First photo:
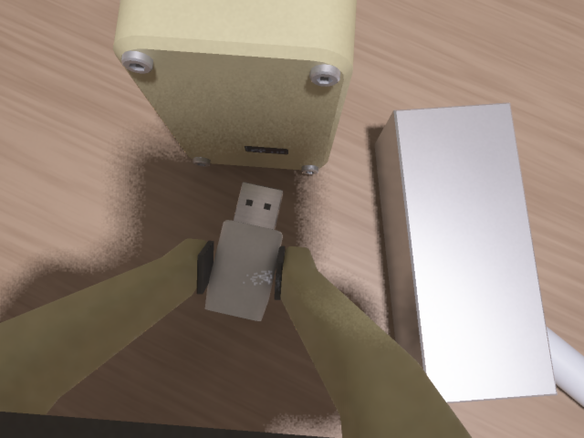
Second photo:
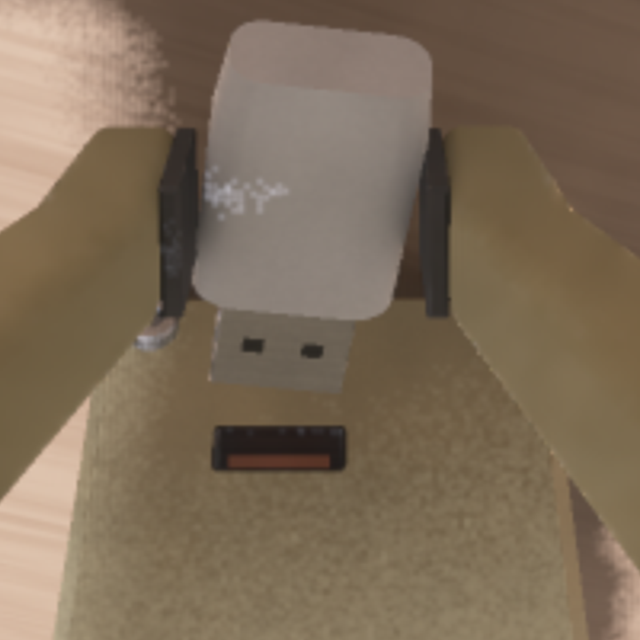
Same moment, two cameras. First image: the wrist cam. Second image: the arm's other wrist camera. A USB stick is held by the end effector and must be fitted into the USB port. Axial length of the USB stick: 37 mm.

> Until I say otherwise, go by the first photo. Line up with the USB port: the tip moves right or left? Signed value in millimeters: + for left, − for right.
0.0

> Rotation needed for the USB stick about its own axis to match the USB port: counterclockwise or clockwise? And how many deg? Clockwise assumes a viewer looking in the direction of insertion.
0 deg

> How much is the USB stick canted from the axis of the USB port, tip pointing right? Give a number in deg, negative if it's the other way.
8
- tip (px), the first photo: [263, 187]
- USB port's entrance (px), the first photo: [266, 150]
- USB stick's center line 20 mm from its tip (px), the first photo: [247, 254]
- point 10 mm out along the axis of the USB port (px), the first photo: [263, 182]
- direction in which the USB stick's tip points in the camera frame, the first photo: [0.21, -0.96, 0.16]
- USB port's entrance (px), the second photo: [279, 448]
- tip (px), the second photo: [276, 369]
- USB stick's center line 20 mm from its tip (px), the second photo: [303, 216]
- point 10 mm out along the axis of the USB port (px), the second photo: [276, 380]
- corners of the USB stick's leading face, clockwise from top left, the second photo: [212, 344], [340, 356], [340, 395], [209, 383]
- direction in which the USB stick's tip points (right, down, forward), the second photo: [-0.14, 0.80, 0.59]
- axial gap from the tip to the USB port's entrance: 11.4 mm
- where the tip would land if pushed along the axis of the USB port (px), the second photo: [279, 447]
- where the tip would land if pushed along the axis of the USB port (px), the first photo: [266, 150]

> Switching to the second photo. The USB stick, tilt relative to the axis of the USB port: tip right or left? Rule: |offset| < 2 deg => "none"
left

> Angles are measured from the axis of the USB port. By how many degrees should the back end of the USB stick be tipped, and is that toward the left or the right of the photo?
8°, toward the left.
